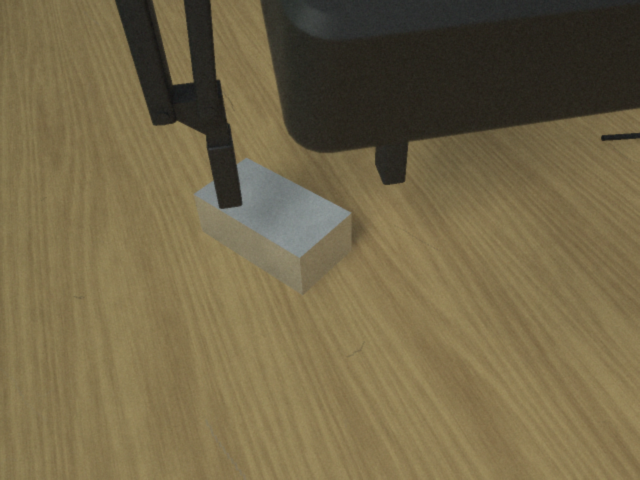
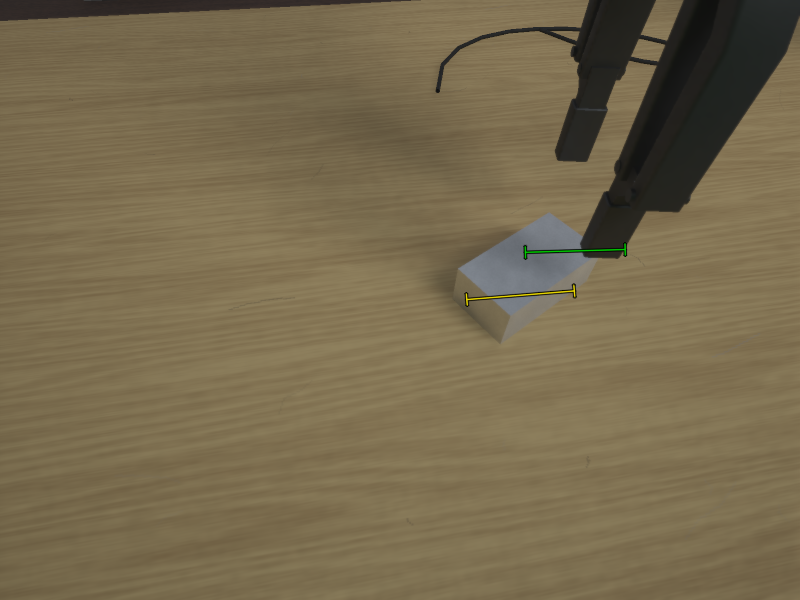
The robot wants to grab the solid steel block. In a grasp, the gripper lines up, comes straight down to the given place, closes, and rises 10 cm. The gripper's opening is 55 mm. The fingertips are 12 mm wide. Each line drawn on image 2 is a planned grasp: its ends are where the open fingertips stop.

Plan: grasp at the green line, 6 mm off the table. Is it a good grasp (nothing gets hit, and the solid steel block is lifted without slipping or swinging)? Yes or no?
No
